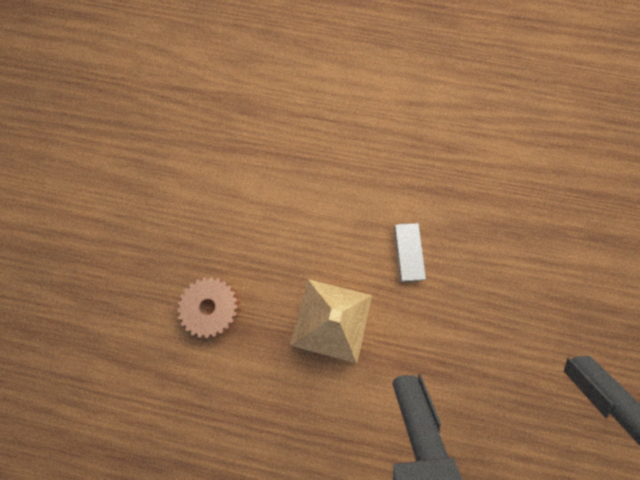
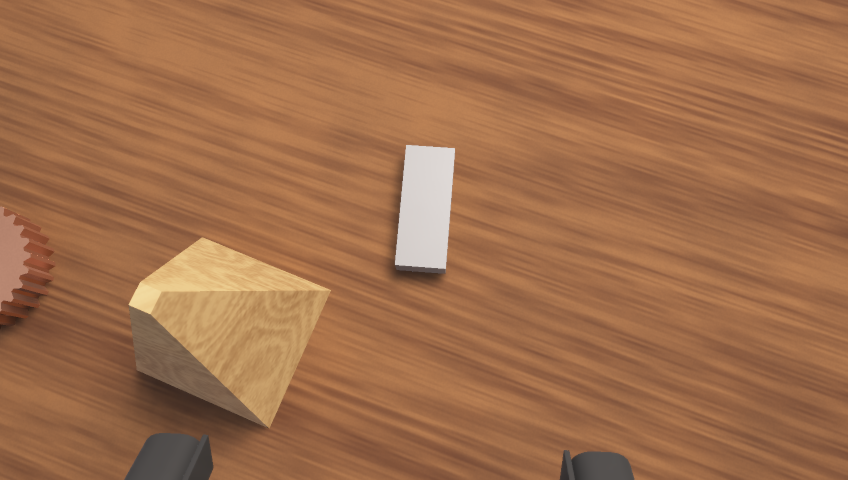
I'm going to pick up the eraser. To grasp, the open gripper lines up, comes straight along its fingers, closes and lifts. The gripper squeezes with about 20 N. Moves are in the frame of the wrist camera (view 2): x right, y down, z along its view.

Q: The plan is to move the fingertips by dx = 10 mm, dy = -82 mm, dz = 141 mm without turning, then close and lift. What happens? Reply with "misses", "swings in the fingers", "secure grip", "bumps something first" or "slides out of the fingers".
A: secure grip

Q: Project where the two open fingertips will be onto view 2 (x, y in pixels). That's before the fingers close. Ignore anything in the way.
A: (339, 149) and (519, 154)
